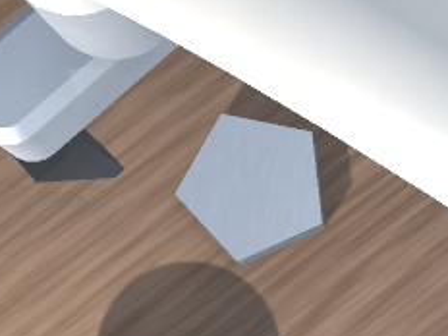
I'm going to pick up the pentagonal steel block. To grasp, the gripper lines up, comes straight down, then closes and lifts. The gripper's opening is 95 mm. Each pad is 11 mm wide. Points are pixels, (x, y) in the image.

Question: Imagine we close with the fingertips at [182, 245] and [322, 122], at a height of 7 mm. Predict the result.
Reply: It's held firmly, and lifts cleanly.
